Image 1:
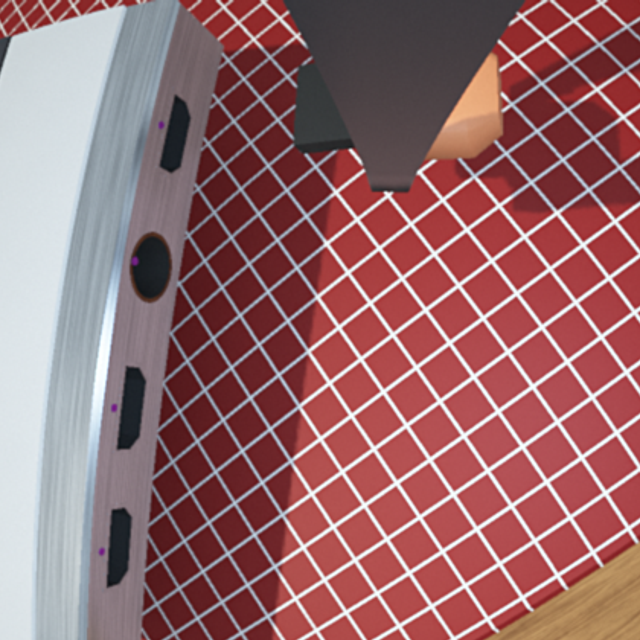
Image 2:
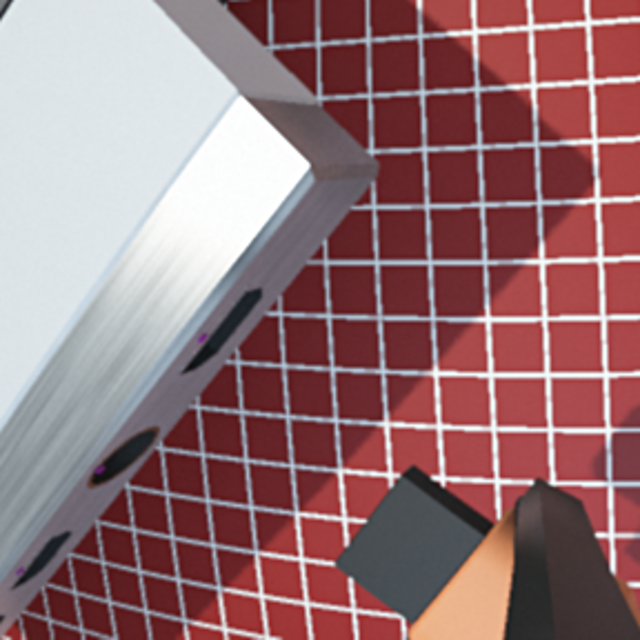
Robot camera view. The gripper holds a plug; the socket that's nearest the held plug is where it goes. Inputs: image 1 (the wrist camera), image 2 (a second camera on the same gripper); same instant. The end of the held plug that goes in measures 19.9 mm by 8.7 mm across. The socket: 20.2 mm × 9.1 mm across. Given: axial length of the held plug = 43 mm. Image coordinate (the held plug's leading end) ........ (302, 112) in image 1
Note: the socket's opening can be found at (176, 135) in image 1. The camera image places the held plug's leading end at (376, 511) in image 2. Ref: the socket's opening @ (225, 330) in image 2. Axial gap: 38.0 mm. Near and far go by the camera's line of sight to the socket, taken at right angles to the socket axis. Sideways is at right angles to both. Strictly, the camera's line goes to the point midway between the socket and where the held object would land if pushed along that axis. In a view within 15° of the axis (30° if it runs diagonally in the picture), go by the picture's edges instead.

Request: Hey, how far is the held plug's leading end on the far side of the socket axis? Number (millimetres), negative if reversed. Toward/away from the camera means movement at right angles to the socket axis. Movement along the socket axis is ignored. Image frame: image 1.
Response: -6.7

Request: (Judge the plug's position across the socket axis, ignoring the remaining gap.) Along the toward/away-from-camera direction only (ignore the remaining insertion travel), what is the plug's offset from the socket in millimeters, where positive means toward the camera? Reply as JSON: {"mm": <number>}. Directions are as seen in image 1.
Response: {"mm": 6.7}

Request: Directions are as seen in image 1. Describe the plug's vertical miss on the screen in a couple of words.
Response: Too far up

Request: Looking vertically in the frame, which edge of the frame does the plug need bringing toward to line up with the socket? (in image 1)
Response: The bottom edge
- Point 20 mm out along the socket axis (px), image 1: (245, 131)
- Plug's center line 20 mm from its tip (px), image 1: (391, 102)
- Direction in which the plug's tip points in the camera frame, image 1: [-0.95, -0.04, 0.31]
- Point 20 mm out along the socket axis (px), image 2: (310, 417)
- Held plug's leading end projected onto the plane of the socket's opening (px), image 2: (202, 335)
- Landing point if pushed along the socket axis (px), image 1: (160, 123)
